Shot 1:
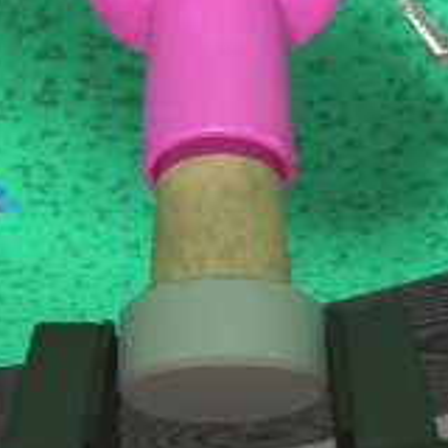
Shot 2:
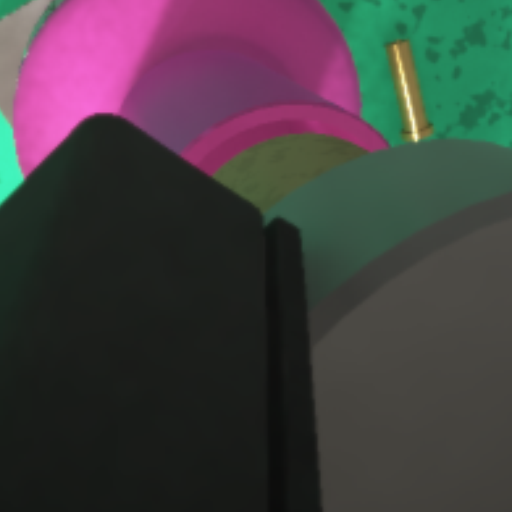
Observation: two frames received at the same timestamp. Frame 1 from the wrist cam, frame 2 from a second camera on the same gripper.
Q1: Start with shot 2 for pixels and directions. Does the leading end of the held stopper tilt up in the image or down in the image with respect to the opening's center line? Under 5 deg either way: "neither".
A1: neither
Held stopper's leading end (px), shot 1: (218, 189)
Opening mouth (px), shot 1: (218, 174)
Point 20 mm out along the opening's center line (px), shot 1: (220, 273)
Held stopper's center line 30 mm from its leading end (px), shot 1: (222, 345)
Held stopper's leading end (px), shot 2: (296, 238)
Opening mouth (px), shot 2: (285, 229)
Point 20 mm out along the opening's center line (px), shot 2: (359, 309)
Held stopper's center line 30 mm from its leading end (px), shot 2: (435, 382)
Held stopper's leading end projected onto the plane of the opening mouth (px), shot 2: (286, 228)
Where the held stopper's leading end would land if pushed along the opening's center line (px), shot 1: (218, 175)
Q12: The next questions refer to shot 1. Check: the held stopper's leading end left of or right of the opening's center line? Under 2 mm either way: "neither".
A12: neither
